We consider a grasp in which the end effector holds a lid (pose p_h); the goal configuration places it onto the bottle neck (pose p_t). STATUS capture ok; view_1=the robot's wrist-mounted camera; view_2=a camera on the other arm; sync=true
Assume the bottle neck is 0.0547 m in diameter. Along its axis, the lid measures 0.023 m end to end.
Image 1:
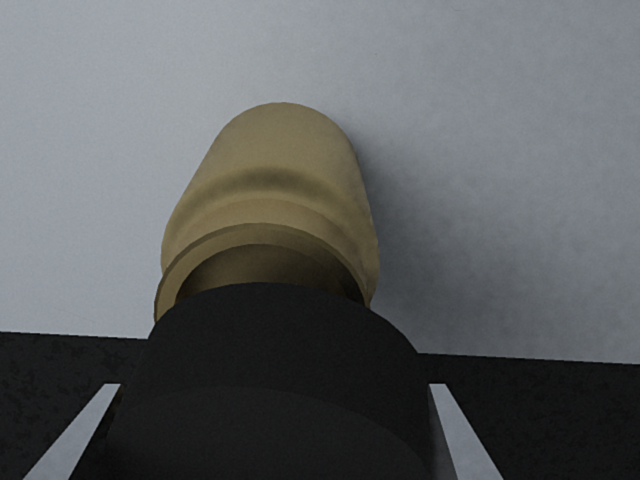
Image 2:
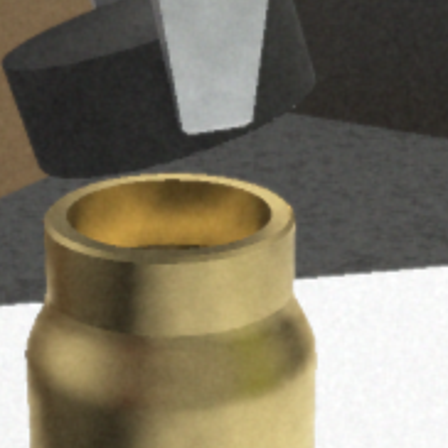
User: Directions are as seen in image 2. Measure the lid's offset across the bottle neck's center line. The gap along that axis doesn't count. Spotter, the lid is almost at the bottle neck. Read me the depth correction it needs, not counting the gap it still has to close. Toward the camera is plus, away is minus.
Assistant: -6.2 mm
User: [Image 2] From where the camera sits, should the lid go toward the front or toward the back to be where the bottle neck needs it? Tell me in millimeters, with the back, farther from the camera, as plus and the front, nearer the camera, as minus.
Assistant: +6.2 mm
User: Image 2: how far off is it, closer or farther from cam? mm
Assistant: closer, 6.2 mm
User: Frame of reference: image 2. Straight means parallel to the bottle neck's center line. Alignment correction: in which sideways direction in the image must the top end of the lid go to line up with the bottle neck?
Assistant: Right
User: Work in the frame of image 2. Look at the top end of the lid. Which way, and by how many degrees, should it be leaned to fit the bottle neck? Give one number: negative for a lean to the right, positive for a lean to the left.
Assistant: -17°
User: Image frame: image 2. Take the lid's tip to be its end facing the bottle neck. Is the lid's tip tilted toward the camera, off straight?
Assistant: Yes.
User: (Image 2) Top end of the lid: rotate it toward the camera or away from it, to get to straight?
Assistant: Toward
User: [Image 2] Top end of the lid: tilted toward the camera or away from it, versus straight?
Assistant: Away
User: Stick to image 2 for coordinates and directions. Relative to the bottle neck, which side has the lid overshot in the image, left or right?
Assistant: Right
